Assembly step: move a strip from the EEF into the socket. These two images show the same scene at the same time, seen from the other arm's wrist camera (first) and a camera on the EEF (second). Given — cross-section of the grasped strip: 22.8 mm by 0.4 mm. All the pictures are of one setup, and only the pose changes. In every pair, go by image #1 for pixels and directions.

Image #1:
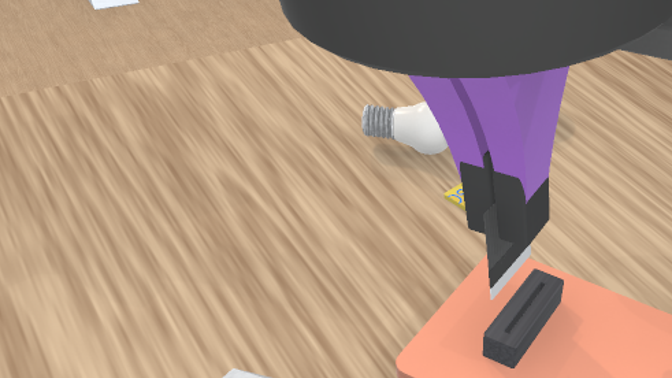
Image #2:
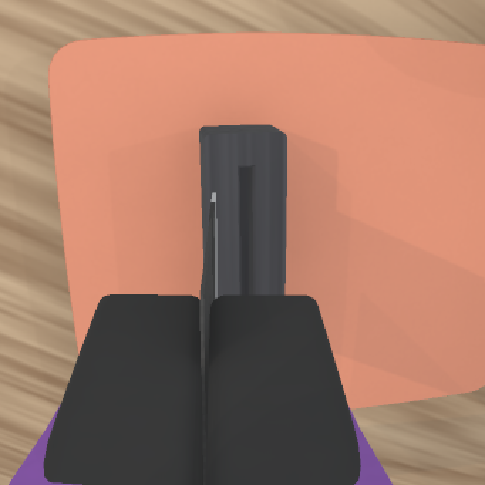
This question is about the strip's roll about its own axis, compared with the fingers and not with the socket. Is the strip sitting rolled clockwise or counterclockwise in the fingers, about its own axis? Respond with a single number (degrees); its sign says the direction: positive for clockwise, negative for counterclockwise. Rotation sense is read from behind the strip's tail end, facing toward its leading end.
0

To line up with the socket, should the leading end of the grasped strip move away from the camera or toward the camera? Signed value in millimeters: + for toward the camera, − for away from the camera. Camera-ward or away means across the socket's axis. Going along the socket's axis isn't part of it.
1.9

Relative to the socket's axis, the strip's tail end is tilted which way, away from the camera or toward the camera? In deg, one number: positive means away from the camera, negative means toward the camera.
3

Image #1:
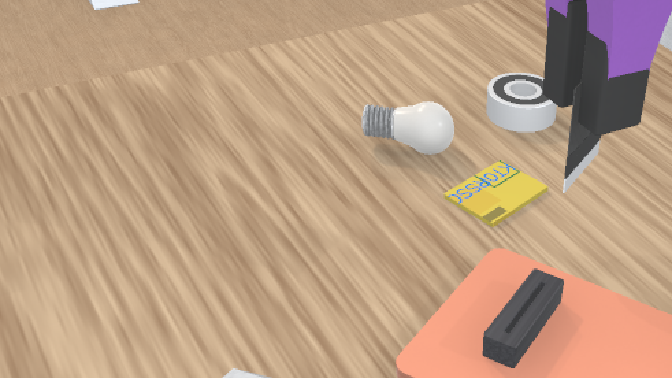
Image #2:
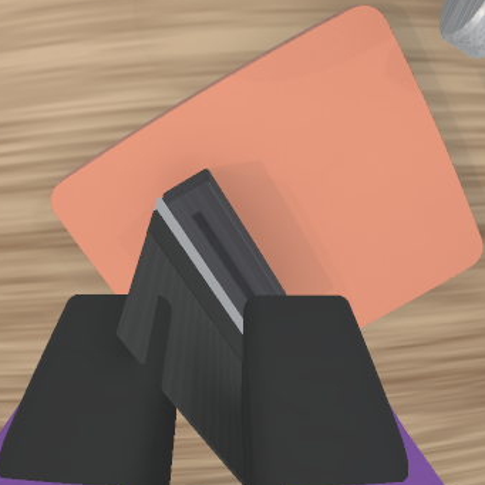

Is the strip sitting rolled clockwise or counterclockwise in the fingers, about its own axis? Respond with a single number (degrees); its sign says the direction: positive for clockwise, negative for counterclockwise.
-31

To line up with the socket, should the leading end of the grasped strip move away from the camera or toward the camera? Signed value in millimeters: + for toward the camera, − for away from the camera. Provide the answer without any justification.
13.6

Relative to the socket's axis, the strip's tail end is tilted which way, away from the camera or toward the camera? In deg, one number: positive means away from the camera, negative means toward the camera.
2

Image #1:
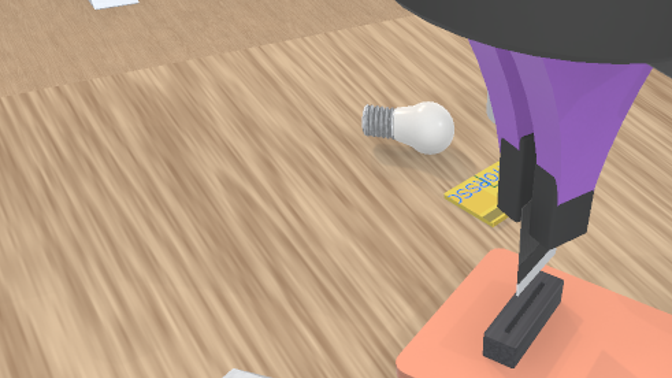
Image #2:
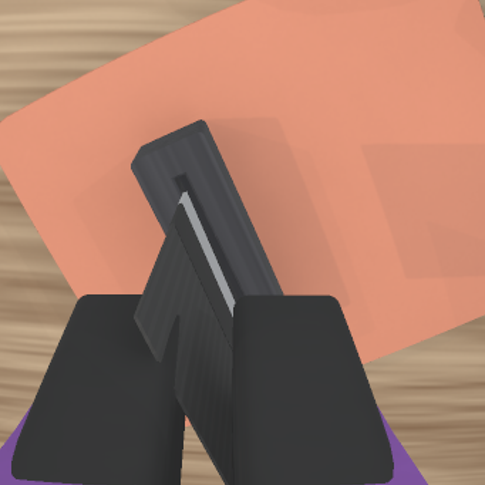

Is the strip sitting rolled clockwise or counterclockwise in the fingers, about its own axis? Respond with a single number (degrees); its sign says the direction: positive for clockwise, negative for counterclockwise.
-22

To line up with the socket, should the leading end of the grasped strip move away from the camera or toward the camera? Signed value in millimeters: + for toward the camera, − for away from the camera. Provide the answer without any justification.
0.9

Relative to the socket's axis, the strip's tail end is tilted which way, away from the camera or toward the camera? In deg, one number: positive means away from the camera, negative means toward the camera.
3

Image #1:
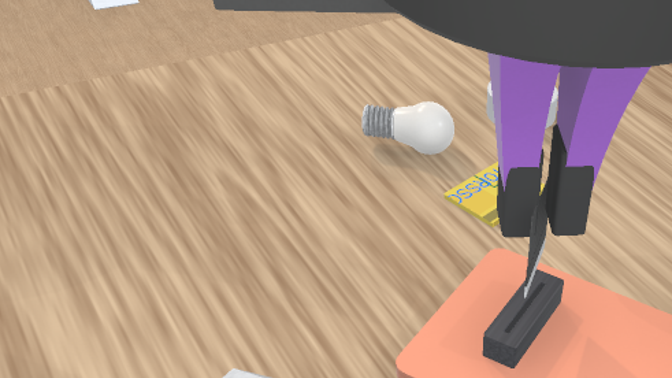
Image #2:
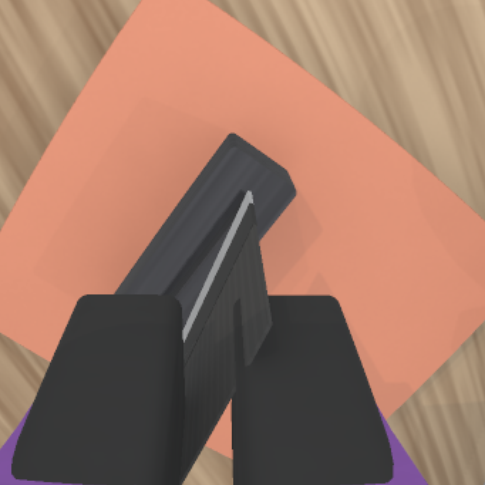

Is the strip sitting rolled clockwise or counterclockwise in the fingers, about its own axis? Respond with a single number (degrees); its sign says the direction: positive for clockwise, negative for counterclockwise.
23

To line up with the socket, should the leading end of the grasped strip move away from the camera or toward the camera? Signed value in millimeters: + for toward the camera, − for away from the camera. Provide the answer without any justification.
3.7

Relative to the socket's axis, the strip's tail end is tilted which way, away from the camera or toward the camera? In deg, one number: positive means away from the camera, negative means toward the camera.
0
